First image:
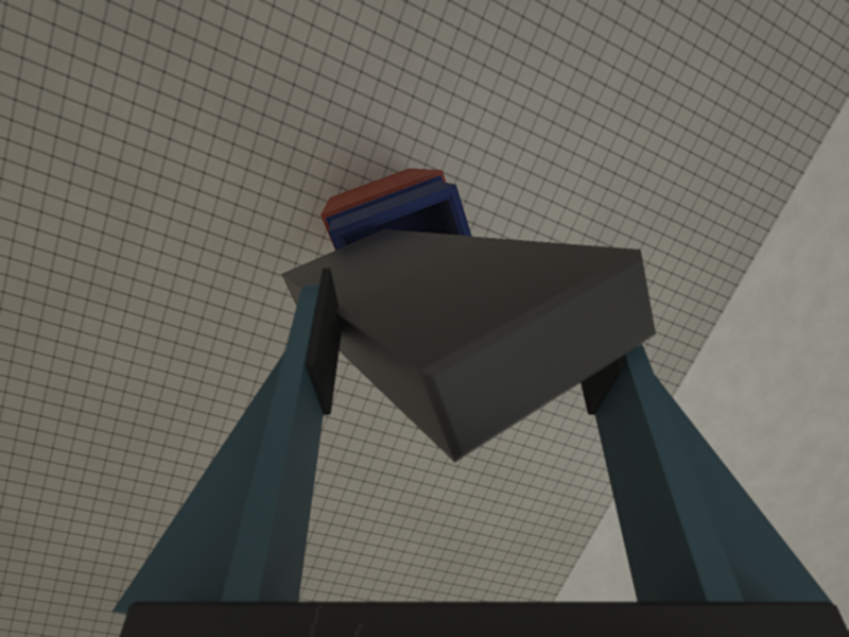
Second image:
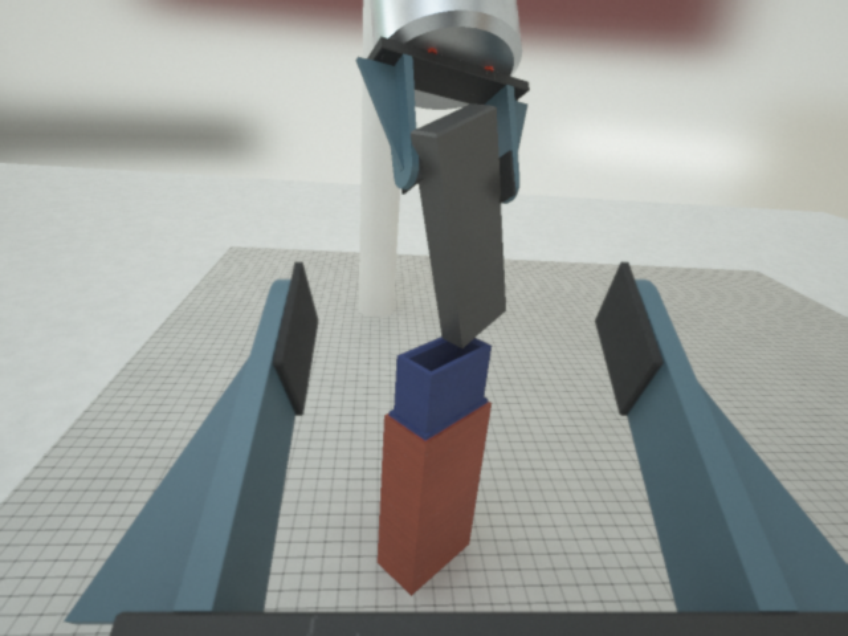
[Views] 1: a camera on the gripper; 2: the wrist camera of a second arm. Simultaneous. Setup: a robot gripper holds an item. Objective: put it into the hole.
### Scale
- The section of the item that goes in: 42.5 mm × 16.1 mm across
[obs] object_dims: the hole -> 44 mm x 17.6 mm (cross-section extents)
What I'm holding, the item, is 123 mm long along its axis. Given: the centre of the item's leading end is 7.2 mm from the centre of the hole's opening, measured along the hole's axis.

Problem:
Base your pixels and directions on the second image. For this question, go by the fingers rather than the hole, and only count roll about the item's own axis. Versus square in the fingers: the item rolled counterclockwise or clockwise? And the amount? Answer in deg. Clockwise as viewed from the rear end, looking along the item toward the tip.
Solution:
Counterclockwise, 21°
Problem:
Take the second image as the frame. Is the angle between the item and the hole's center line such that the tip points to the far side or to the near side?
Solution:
Far side
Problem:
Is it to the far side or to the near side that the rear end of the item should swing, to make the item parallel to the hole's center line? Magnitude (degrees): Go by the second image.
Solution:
Far side, 13°
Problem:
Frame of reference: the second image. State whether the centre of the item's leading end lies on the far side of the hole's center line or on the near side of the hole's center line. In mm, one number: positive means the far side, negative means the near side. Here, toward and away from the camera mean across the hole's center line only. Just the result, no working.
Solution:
22.0
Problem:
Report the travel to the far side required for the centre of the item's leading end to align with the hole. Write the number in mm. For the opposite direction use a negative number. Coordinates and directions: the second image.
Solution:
-22.0
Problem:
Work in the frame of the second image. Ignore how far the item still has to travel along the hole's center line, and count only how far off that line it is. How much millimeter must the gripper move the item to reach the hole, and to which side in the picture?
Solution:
15.3 mm to the left
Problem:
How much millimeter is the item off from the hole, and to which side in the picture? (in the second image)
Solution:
15.3 mm to the right
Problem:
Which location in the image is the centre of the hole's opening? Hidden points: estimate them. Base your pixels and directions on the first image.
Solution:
(404, 240)
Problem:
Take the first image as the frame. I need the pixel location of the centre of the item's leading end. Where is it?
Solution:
(341, 270)
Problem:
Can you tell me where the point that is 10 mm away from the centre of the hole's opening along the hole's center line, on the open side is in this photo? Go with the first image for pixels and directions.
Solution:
(407, 244)
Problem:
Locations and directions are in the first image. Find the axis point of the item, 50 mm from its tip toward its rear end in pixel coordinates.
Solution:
(387, 287)
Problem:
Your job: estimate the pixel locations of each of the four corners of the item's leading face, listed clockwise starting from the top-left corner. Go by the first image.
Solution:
(285, 275), (381, 233), (393, 265), (300, 308)
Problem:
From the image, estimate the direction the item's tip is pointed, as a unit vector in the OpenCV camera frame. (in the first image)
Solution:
[-0.42, -0.20, 0.89]
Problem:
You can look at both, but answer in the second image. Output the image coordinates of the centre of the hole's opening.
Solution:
(446, 350)
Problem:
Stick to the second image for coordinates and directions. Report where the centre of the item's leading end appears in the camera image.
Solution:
(474, 325)
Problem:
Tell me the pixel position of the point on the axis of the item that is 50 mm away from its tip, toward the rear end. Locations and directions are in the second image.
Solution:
(467, 255)
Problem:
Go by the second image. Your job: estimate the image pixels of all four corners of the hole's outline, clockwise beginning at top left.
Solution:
(408, 356), (459, 333), (481, 344), (430, 369)
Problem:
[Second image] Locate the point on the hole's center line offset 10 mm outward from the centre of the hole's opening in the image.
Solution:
(447, 334)
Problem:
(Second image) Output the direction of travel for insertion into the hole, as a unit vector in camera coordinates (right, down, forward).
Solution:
[-0.07, 0.90, 0.43]
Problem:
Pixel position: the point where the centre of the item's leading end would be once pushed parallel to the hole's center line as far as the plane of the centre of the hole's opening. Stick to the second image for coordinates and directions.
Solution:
(473, 336)
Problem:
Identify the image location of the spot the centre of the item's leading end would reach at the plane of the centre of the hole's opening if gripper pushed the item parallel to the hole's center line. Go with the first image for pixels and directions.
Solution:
(341, 266)
